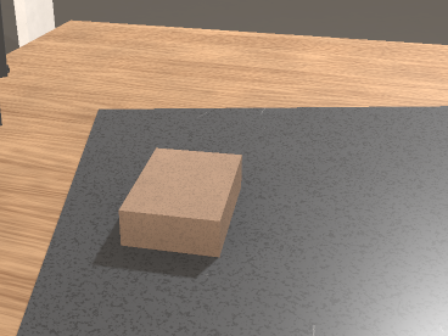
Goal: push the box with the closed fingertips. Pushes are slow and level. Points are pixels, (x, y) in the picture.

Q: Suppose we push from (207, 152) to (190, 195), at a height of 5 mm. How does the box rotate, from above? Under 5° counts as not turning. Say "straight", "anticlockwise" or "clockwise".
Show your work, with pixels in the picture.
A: In the picture, it goes mostly down.
The center of mass is at (184, 197). Projected to the push's height, it's at (184, 207).
The push's line passes through the center of mass.
Pushing down, through the center of mass, slides it with almost no turn.
Answer: straight
